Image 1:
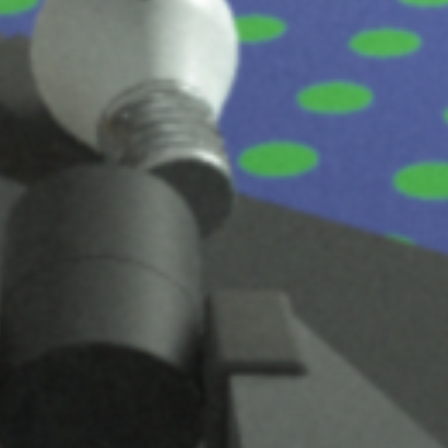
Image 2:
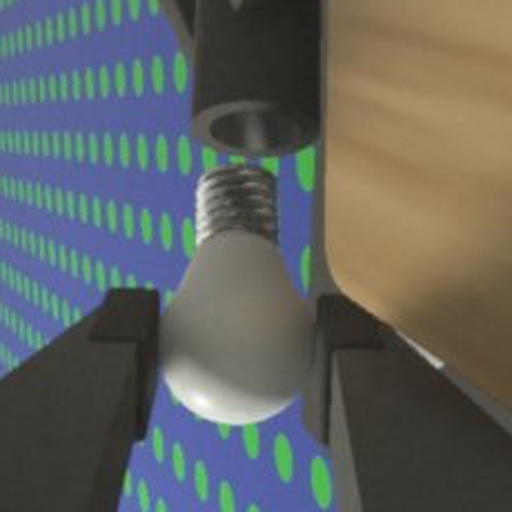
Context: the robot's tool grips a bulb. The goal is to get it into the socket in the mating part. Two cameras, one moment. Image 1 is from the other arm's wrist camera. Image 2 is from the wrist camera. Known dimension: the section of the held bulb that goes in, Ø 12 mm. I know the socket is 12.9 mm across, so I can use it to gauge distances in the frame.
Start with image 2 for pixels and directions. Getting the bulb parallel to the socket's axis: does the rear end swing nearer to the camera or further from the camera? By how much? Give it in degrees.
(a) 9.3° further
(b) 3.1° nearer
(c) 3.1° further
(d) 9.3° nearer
a
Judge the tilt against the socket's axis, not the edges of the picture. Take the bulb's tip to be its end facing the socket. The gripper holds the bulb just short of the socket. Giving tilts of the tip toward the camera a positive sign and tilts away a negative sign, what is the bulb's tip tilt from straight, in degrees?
-9.3°
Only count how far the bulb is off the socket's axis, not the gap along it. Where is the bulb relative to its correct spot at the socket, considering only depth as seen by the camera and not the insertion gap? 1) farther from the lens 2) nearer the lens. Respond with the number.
1
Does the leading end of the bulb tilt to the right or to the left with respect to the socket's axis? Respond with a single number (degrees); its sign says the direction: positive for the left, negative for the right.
1.2
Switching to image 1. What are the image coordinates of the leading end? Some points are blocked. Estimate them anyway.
[177, 203]
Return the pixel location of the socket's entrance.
[100, 241]
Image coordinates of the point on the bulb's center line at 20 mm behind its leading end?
[142, 81]
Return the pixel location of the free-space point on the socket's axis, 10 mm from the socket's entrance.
[101, 175]
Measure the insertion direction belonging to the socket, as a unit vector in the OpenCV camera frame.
[-0.02, 0.61, -0.79]
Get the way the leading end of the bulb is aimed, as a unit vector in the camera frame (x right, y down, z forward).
[0.14, 0.61, -0.78]
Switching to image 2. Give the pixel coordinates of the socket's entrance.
[254, 131]
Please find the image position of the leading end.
[238, 182]
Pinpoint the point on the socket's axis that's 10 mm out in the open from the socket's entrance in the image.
[252, 196]
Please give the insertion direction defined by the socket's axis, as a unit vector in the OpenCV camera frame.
[0.03, -0.92, 0.39]
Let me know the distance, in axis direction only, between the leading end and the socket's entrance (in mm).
4.9 mm
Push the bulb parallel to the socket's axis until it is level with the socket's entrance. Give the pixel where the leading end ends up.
[239, 151]
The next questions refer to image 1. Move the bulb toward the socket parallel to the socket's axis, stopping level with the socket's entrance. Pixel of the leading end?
[178, 236]
